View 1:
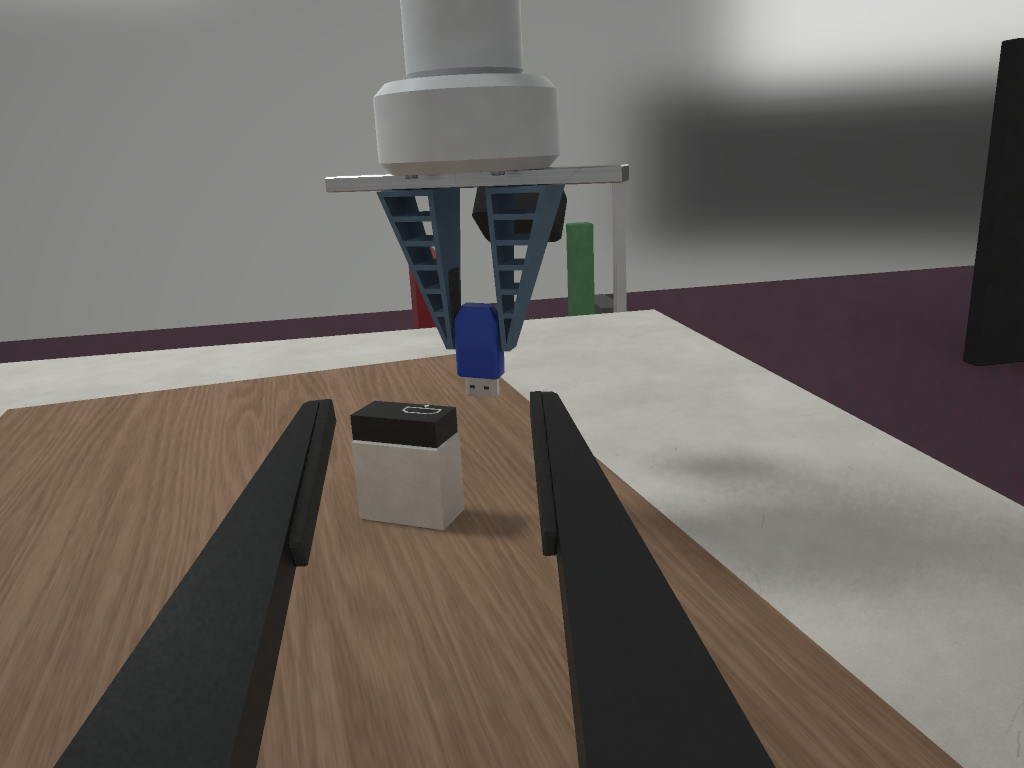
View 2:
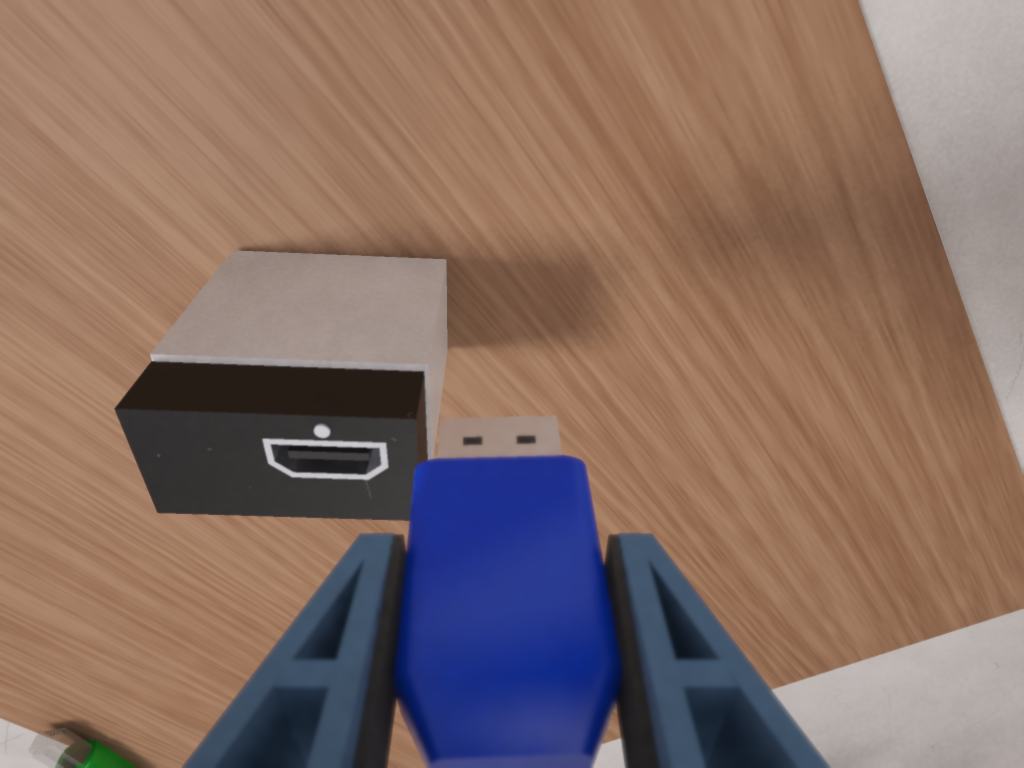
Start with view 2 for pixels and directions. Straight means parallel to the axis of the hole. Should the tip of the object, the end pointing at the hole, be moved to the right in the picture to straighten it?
Yes

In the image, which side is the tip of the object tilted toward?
Left

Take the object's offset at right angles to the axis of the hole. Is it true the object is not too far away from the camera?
Yes

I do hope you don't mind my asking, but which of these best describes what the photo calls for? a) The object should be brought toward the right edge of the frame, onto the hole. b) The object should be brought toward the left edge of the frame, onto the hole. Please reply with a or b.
b

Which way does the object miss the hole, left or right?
right

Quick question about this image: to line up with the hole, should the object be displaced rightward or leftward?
It should be displaced leftward.

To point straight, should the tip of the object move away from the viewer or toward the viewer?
away

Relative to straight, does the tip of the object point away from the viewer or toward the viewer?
toward

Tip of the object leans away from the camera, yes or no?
No

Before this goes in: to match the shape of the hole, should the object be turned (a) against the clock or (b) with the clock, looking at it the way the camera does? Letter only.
b

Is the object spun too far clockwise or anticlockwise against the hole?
anticlockwise

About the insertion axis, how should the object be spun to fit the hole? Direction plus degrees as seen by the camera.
CW 3°
